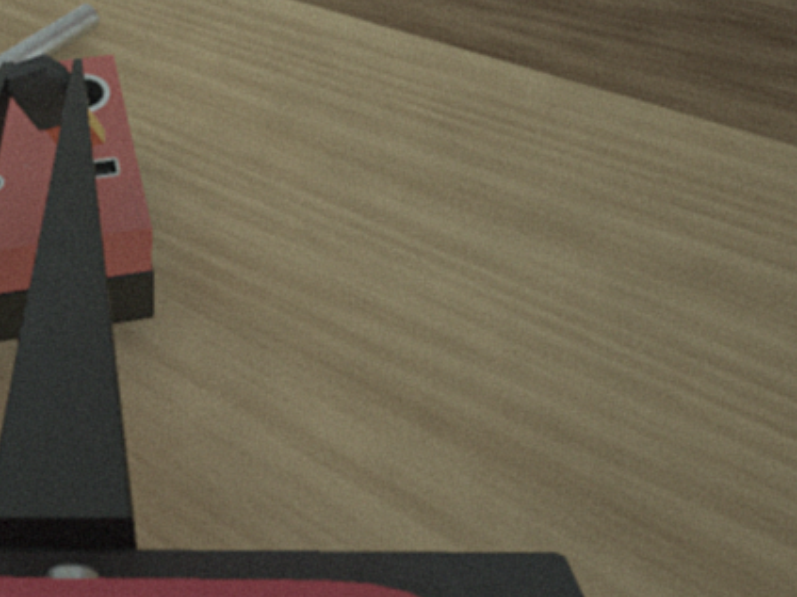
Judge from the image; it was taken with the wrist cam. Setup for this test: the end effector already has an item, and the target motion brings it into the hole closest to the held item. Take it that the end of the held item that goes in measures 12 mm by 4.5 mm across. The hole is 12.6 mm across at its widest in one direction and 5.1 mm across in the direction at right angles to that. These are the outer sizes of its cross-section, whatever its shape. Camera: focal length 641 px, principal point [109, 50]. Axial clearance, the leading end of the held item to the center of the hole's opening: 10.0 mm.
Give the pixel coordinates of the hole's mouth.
[93, 169]

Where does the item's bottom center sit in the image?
[84, 142]

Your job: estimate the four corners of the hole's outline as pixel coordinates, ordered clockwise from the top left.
[70, 165], [115, 159], [117, 173], [72, 179]

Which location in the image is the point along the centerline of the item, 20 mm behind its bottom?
[48, 95]

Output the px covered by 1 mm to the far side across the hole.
2.9

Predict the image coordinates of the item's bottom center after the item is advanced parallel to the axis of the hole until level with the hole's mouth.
[87, 167]

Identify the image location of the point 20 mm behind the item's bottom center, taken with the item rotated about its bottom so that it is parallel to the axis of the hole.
[79, 88]

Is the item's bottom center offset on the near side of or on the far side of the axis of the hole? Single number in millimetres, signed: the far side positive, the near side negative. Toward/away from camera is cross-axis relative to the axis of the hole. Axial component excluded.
1

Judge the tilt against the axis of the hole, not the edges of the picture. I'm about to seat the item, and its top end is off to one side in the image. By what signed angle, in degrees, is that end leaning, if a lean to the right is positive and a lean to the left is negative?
-22°

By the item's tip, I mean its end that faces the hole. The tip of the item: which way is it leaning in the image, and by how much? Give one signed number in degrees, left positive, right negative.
-22°

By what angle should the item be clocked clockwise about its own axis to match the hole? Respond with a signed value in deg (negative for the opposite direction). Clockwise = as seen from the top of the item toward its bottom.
-9
